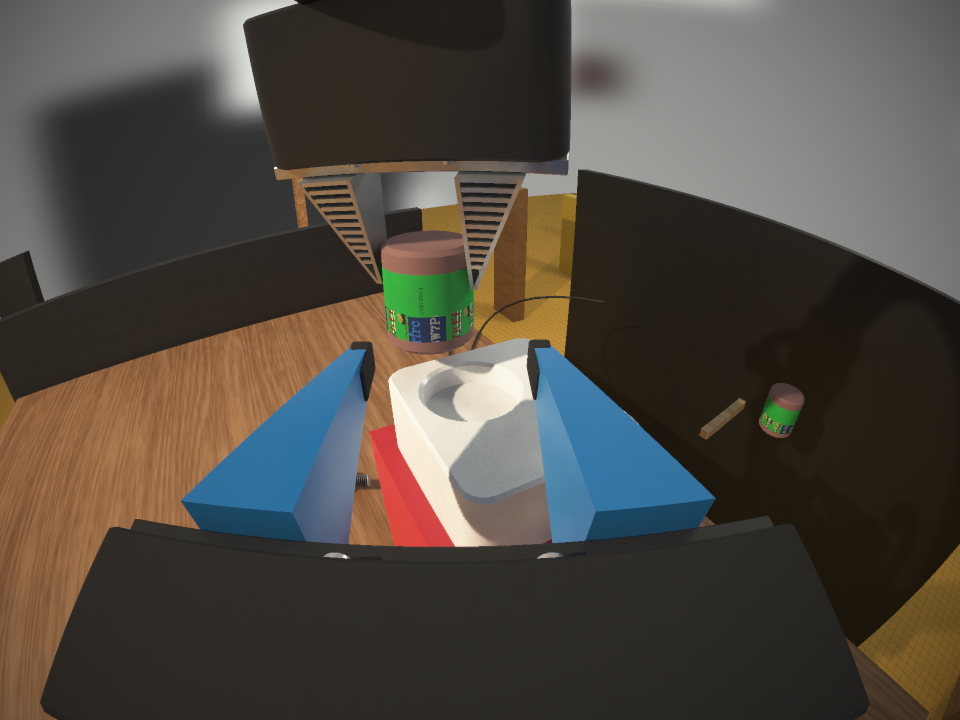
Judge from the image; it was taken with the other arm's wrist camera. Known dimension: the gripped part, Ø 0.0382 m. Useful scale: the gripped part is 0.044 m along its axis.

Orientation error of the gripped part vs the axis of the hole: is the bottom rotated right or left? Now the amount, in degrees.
left, 1°
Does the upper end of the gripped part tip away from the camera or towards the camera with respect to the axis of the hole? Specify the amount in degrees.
away, 1°
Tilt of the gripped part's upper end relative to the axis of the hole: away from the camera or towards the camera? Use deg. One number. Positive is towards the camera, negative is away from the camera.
-1
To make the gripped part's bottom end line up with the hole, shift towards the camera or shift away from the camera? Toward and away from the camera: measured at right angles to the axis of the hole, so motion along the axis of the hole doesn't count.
towards
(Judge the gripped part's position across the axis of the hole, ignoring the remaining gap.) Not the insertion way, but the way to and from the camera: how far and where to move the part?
26 mm closer to the camera
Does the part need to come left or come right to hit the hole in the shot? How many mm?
Right, 16 mm
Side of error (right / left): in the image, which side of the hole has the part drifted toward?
Left
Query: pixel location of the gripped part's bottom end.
(430, 336)
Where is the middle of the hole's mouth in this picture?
(471, 388)
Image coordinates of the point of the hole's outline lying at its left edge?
(421, 391)
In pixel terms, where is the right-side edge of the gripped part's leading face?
(468, 334)
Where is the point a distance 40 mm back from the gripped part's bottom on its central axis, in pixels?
(427, 249)
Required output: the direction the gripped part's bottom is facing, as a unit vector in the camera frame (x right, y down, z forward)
[0.00, 0.87, 0.50]
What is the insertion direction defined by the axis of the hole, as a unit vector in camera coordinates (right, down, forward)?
[0.01, 0.85, 0.52]
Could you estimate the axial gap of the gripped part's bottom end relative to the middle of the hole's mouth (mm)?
12 mm
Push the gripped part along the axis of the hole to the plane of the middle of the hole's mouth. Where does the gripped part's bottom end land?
(432, 358)
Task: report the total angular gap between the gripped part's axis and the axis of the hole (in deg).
2°
